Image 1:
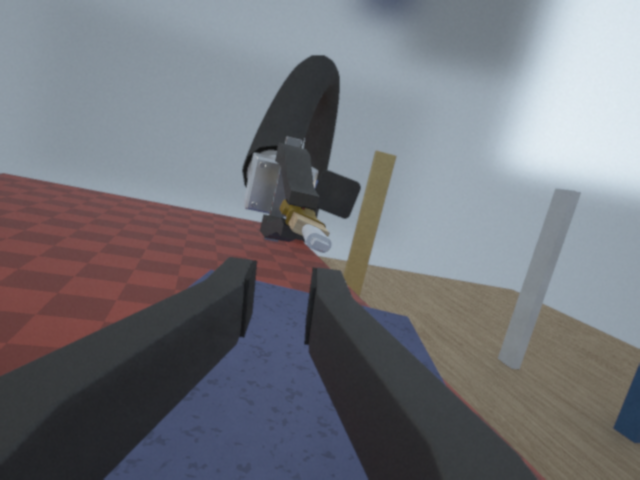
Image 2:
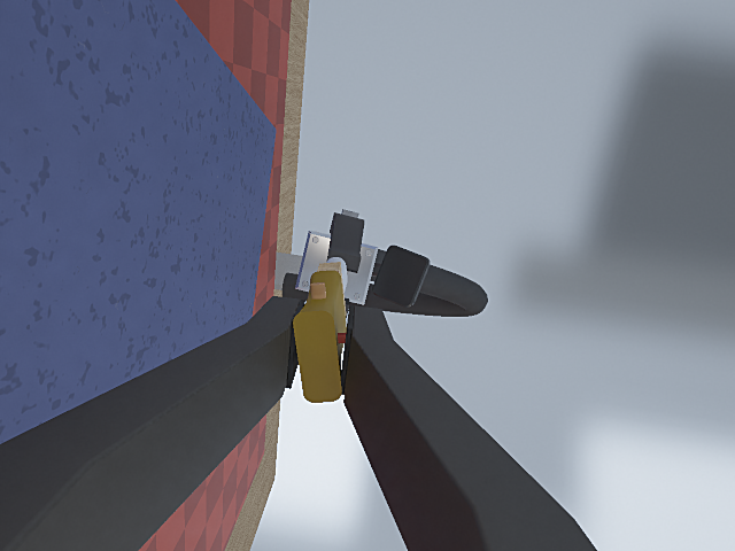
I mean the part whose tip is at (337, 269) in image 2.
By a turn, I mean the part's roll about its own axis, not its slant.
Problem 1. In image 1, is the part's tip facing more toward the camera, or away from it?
Toward
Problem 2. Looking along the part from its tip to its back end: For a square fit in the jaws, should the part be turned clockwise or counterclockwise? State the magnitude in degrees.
Counterclockwise, 12°
